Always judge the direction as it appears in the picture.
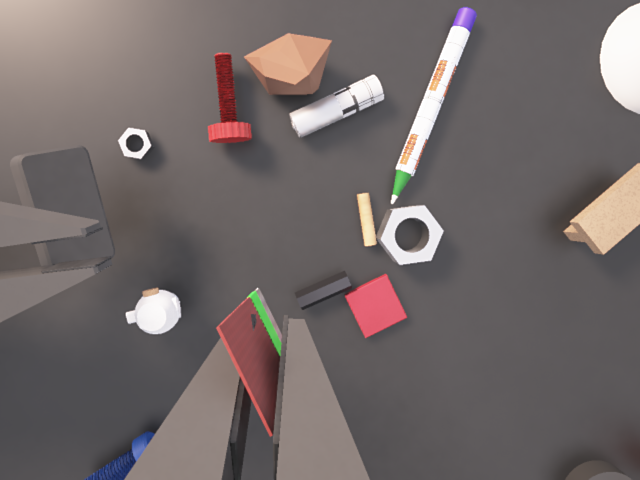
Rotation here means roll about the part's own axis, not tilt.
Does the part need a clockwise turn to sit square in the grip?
Yes
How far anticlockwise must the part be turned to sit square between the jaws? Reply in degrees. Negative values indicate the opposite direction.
-28
